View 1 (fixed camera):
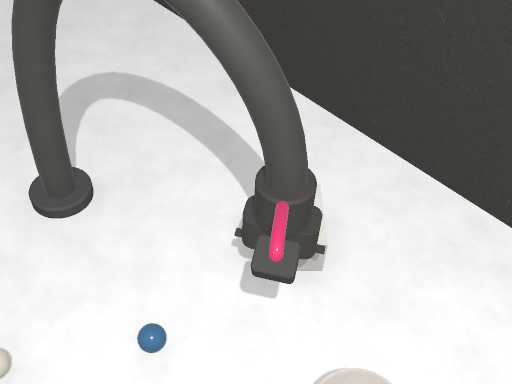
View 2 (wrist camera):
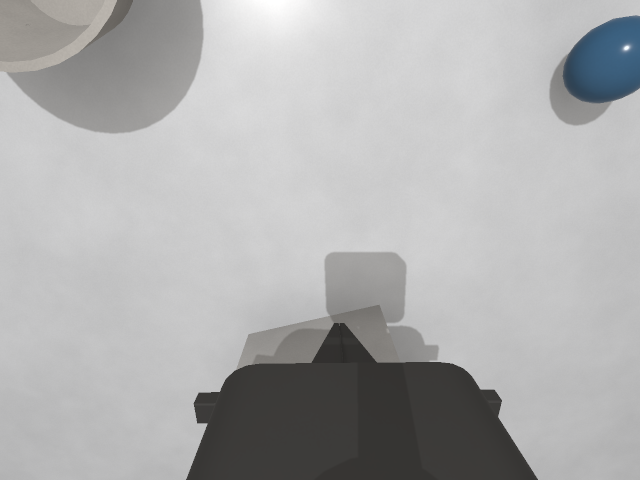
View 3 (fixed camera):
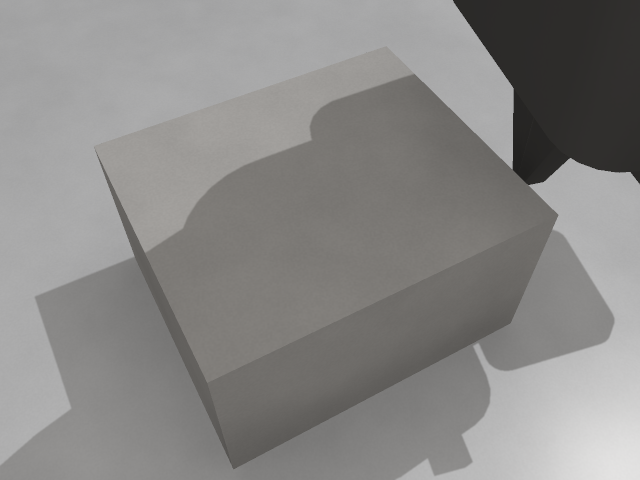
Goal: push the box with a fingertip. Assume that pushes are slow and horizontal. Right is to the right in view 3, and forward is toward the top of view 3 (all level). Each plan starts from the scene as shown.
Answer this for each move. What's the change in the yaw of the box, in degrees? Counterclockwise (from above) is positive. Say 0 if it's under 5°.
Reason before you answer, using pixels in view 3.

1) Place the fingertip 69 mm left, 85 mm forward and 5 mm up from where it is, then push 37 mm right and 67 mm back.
Center of mass: (316, 240)
Path: (321, 21) to (428, 132)
Looking along the push, its line passes 51 mm left of the center of mass.
Pushing on the left turns it clockwise.
Answer: -24

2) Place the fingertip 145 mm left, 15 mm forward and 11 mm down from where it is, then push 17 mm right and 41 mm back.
Center of mass: (316, 240)
Path: (111, 170) to (137, 261)
Looking along the push, its line passes 57 mm right of the center of mass.
Pushing on the right turns it counterclockwise.
Answer: 23
